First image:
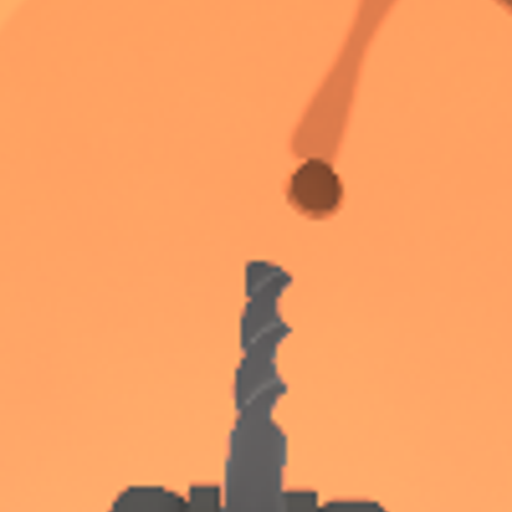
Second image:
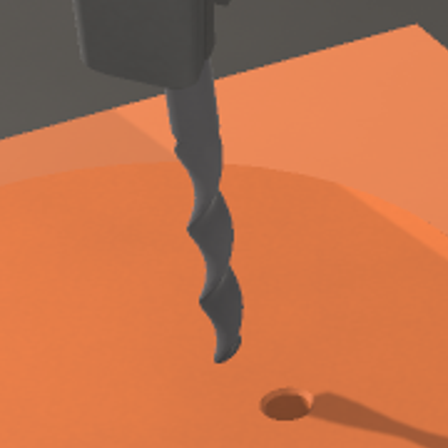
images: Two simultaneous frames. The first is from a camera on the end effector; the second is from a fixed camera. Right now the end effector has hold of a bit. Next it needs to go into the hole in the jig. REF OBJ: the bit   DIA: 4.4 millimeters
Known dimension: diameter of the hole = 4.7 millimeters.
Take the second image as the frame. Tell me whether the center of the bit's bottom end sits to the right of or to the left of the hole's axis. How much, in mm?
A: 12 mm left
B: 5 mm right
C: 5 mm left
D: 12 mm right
C
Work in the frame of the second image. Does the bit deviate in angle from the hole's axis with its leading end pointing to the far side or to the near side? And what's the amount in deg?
far side, 16°
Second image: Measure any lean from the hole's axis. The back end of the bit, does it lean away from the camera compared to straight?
No
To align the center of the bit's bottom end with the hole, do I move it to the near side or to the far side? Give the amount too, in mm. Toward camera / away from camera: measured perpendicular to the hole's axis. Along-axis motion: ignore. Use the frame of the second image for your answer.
near side, 5 mm
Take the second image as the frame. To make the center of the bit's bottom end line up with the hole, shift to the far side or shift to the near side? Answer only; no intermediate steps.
near side
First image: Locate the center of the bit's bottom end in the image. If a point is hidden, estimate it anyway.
(269, 273)
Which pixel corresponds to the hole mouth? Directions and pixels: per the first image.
(314, 189)
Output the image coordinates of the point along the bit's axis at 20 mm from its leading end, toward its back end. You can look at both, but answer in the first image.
(262, 369)
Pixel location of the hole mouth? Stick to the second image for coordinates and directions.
(287, 404)
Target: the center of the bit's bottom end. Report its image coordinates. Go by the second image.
(227, 349)
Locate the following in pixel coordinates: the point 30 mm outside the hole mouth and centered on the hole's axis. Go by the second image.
(259, 154)
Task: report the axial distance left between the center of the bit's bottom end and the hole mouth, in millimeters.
4 mm
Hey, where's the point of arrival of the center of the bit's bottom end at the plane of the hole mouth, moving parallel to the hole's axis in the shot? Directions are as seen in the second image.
(232, 383)
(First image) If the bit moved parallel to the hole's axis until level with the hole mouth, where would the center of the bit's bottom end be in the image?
(283, 252)
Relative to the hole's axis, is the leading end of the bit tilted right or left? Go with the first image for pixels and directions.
left
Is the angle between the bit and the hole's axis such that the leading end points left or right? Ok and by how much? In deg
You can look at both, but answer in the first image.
left, 15°
